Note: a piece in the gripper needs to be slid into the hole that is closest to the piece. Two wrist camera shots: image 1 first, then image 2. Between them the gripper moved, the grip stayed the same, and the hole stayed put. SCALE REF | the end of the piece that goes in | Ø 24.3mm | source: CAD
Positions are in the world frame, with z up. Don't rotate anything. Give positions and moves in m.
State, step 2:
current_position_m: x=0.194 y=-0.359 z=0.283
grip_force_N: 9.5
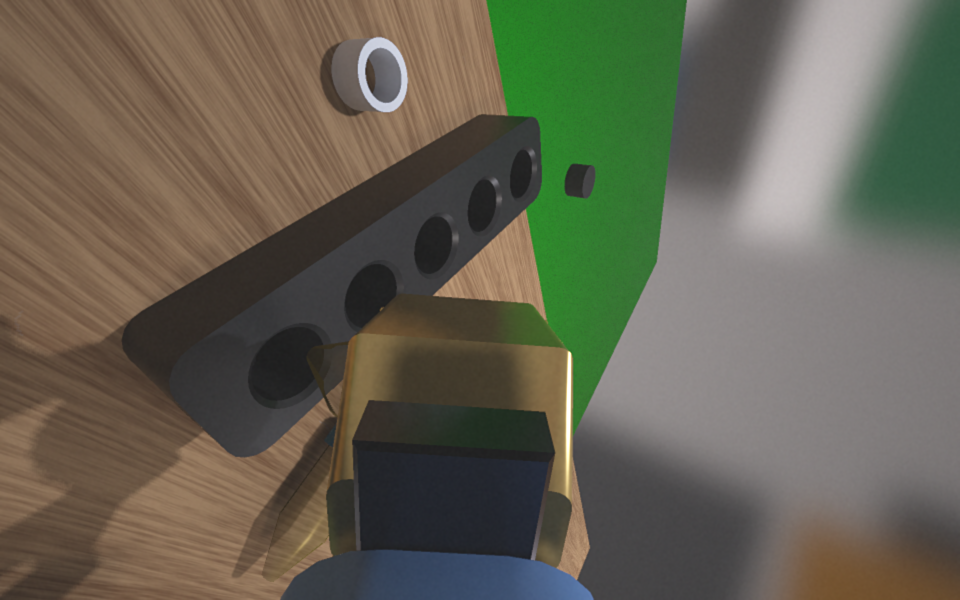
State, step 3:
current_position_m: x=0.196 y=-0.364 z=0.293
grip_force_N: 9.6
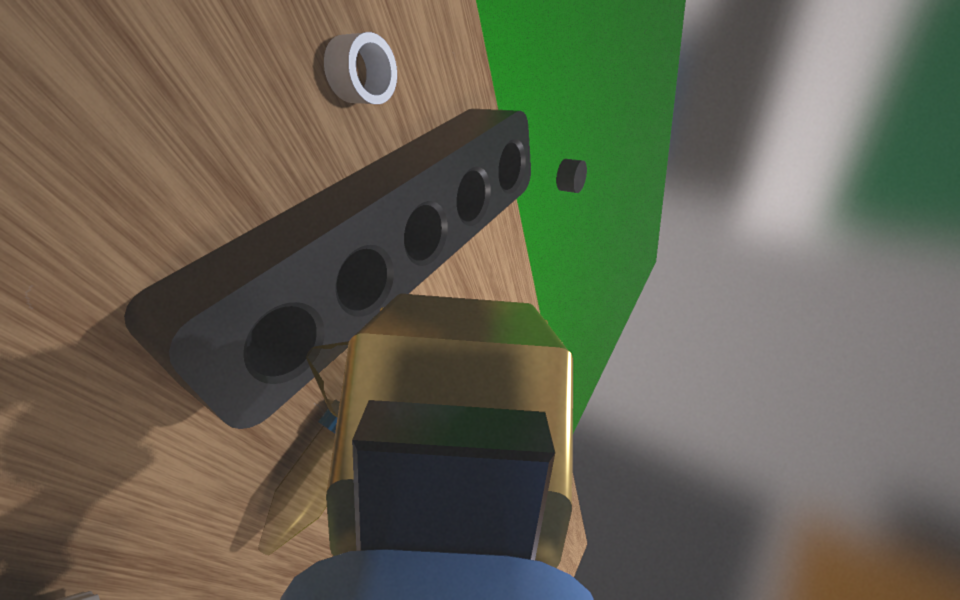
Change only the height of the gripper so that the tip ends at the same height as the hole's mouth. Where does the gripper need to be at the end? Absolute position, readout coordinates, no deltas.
x=0.196 y=-0.364 z=0.273
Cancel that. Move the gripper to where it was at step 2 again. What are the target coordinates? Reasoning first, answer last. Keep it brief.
Now at x=0.196 y=-0.364 z=0.293
Move by x=-0.002 y=0.005 z=-0.010
x: 0.196 - 0.002 = 0.194
y: -0.364 + 0.005 = -0.359
z: 0.293 - 0.010 = 0.283
=> x=0.194 y=-0.359 z=0.283
